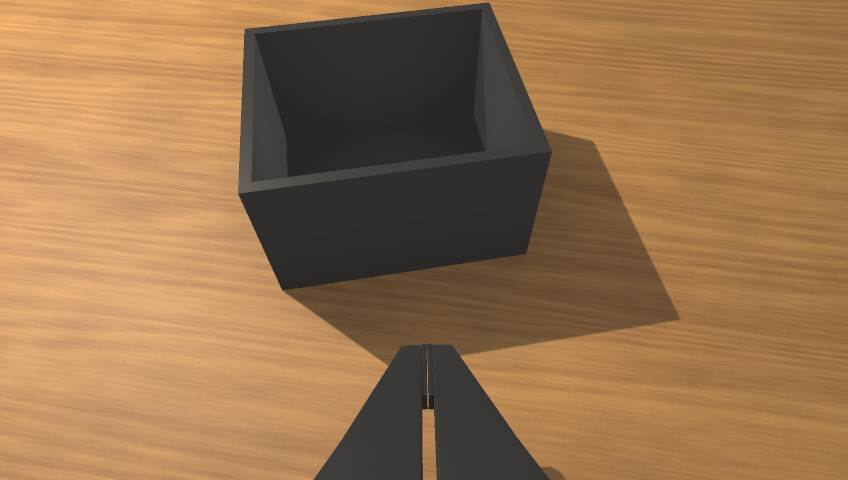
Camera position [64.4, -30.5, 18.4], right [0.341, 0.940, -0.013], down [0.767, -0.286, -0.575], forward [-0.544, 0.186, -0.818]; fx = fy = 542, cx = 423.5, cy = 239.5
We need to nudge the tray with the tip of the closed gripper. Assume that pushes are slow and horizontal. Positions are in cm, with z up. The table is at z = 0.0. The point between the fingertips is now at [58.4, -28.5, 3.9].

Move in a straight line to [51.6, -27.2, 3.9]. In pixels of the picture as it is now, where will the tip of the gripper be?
[394, 172]

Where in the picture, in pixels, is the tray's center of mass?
[388, 153]

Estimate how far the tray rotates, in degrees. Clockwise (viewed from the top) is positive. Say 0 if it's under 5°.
0
